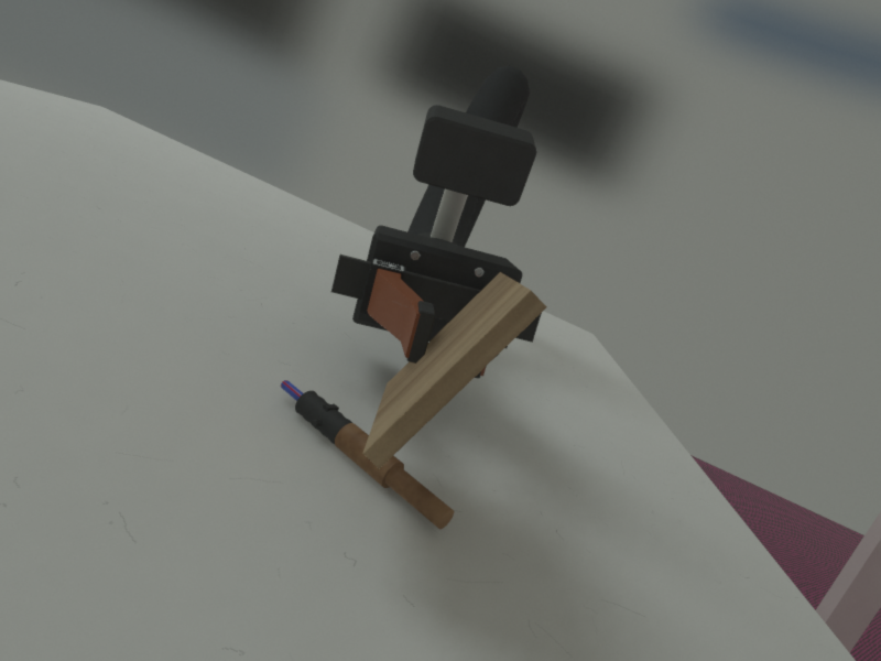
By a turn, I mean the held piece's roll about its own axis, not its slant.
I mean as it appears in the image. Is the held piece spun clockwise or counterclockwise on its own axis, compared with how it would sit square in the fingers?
Clockwise

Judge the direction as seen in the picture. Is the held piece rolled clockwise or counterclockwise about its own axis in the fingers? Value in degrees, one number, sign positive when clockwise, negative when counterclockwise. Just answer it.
30.5

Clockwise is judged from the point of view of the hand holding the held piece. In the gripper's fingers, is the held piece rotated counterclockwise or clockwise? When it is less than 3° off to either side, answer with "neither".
Counterclockwise

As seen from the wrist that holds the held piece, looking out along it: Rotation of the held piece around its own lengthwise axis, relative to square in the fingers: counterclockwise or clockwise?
Counterclockwise
